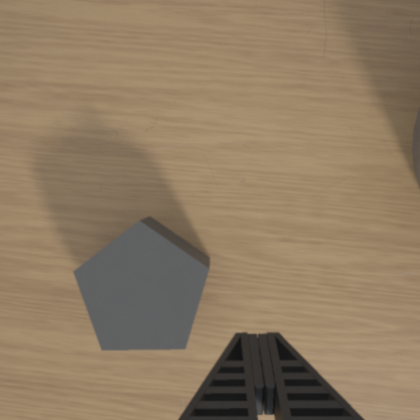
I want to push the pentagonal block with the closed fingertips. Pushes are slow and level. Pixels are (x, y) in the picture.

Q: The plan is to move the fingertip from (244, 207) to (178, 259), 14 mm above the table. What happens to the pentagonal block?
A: It slides along with almost no turn.
